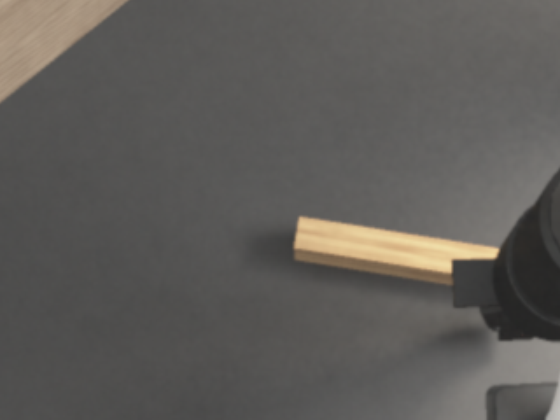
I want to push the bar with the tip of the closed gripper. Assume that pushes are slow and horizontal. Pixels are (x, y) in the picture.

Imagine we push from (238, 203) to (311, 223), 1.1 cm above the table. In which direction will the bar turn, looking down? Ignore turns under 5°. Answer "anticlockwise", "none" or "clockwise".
none
